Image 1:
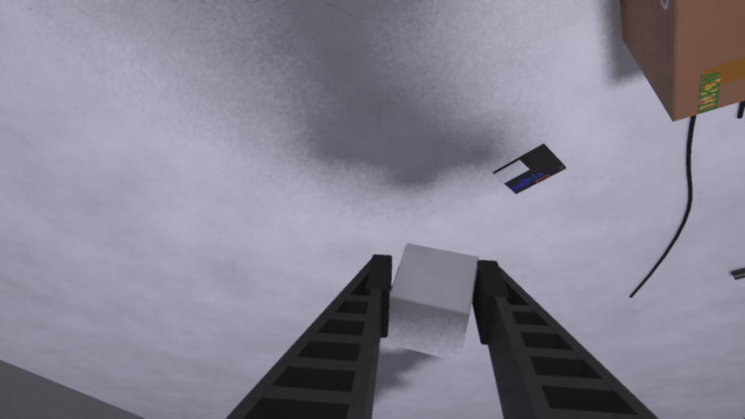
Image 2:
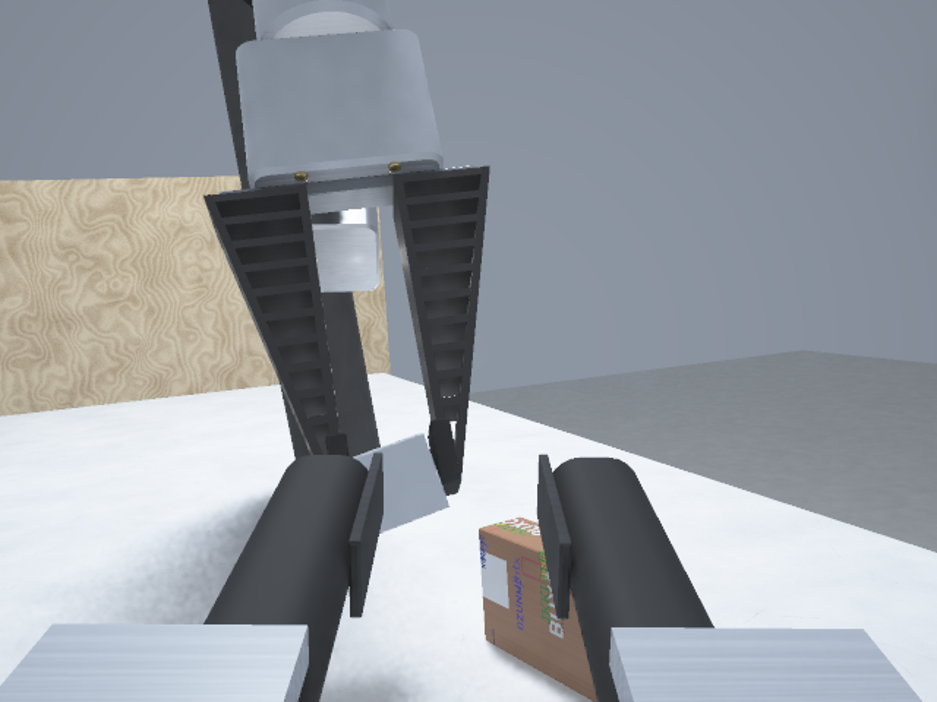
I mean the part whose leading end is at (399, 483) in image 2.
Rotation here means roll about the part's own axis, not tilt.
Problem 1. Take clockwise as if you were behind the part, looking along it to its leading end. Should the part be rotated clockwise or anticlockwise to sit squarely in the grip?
Anticlockwise
